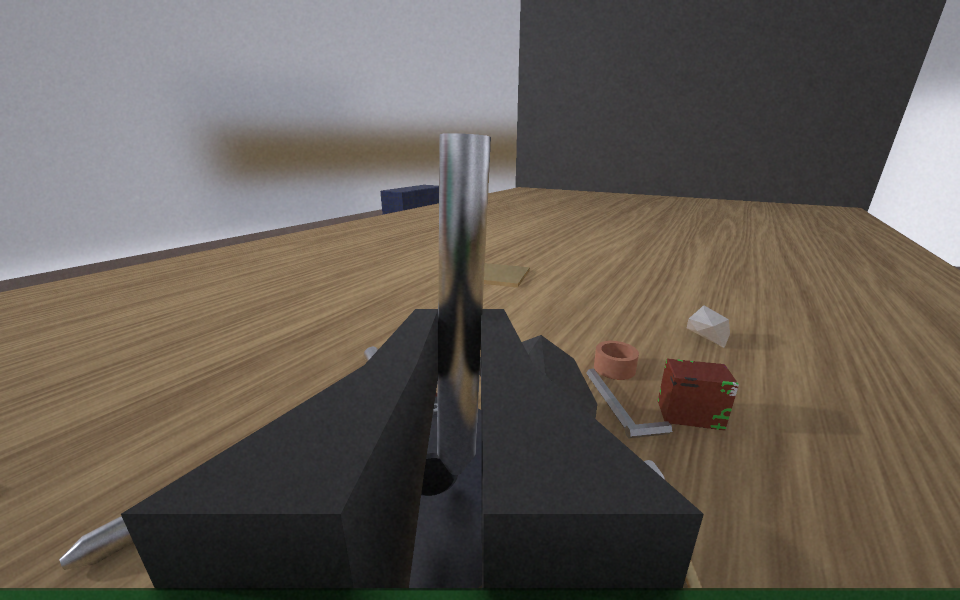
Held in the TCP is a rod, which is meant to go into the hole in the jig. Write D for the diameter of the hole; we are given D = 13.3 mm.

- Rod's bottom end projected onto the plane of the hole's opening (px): [456, 482]
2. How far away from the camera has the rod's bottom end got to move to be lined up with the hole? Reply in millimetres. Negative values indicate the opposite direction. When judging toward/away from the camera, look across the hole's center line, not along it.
4.4
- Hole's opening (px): [431, 473]
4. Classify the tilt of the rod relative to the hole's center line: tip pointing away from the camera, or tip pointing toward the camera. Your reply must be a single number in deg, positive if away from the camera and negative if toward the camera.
-3
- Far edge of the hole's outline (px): [431, 455]
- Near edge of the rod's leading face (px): [456, 475]
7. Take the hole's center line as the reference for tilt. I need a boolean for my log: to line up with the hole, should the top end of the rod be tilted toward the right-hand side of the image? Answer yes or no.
no
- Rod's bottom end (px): [455, 469]
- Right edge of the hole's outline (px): [454, 470]
